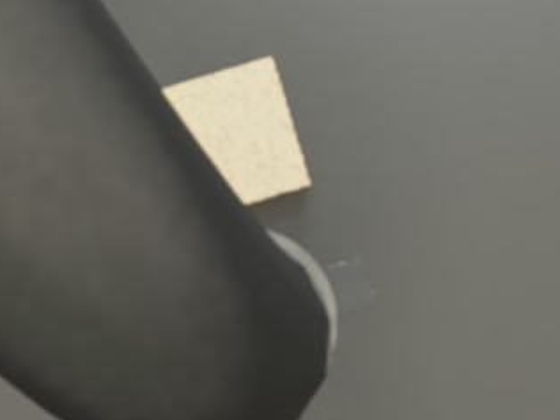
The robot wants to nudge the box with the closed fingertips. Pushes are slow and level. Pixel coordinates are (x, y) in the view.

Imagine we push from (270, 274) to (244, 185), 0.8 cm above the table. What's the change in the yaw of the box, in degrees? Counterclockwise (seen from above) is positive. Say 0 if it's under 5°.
0
